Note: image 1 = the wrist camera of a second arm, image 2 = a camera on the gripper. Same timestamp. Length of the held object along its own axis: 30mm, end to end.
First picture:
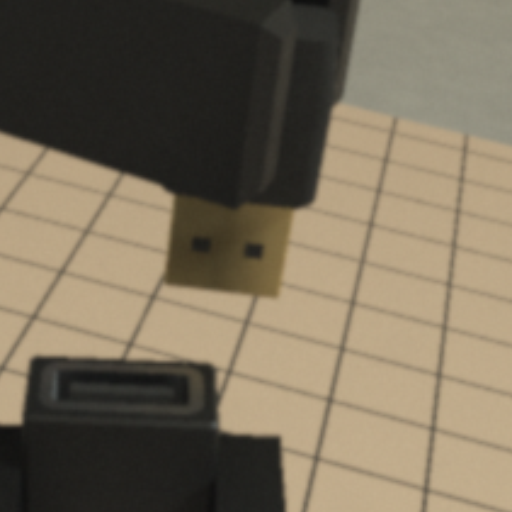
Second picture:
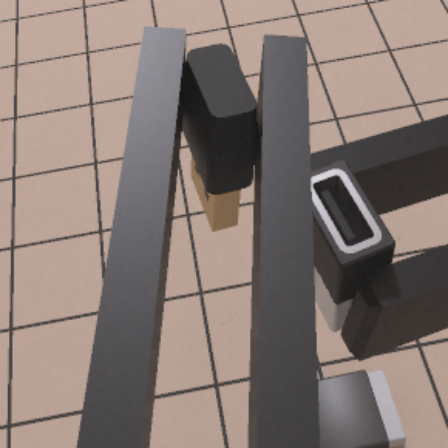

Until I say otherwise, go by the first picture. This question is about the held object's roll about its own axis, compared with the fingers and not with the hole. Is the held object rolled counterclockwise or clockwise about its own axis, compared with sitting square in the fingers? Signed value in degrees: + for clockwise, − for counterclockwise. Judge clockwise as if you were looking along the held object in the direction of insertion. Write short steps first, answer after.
Across its tip, its midline runs from x=164, y=273 to x=279, y=287
Square in the fingers, that would run from x=169, y=262 to x=274, y=299
So it's rolled about 22° counterclockwise
Final answer: -22
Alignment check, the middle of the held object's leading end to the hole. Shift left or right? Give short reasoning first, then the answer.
Tip at x=221, y=280, hole at x=121, y=387
Gap along the axis ≈ 0.6 mm
Pushed straight in, it lands at x=221, y=285
Its miss has a component of 92.3 px right
Scale that way ≈ 10.16 px/mm
Offset = 92.3 / 10.16 = 9.1 mm
Final answer: Left
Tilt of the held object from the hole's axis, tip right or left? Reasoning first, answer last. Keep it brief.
Tip at x=221, y=280
10 mm back along its center line: x=233, y=199
If it were straight, that would be at x=228, y=194
The difference has a component of 4.9 px right
At about 10.03 px/mm, that's 4.9 / 10.03 = 0.5 mm
Its back end leans asin(0.5 / 10) = 3° that way, so its tip points left
Final answer: Left
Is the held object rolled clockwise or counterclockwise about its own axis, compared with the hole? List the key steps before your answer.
Across its tip, its midline runs from x=164, y=273 to x=279, y=287
Matched to the hole, that would run from x=164, y=276 to x=279, y=285
So it's rolled about 4° clockwise
Final answer: Clockwise
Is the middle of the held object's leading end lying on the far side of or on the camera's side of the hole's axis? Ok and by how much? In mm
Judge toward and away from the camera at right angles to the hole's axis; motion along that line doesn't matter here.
Far side, 19.6 mm
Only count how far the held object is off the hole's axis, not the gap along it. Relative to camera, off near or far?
Far
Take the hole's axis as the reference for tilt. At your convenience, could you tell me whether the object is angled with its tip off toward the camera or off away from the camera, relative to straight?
Away
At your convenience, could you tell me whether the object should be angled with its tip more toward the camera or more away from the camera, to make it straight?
Toward
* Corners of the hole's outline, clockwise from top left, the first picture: x=55, y=368, x=190, y=374, x=191, y=407, x=51, y=401
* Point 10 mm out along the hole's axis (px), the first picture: x=125, y=295
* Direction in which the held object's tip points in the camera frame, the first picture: [-0.07, 0.79, 0.60]
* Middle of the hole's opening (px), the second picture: x=342, y=209
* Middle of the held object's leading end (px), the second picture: x=213, y=200
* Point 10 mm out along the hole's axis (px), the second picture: x=346, y=176
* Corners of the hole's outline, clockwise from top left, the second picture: x=311, y=184, x=338, y=173, x=375, y=236, x=347, y=248
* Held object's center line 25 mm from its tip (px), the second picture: x=219, y=100
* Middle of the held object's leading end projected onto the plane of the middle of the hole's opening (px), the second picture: x=213, y=201
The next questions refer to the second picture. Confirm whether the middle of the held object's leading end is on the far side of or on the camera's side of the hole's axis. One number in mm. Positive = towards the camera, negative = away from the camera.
0.0
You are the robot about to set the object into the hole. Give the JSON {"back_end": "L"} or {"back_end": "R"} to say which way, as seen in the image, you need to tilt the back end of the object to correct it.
{"back_end": "L"}
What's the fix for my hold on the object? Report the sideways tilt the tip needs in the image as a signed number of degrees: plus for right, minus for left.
4°
